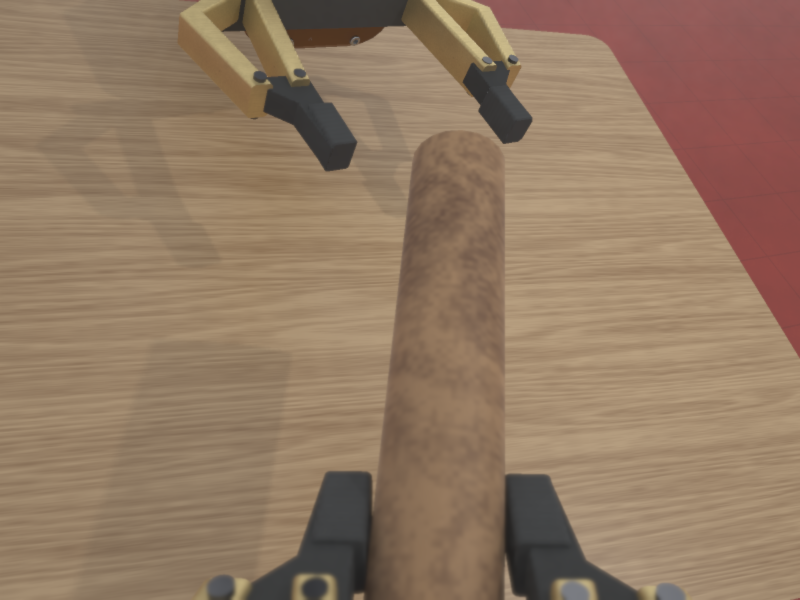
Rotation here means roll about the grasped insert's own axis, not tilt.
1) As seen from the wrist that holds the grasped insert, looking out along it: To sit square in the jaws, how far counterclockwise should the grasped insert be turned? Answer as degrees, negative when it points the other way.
0

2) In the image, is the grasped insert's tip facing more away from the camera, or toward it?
away
